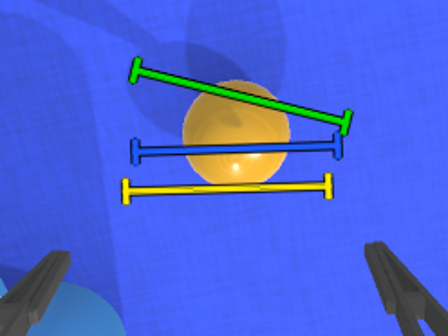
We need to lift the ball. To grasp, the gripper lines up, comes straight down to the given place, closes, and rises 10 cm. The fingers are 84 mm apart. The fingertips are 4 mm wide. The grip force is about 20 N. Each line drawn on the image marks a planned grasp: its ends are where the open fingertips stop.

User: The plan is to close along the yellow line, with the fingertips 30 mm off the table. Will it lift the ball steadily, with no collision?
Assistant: No.
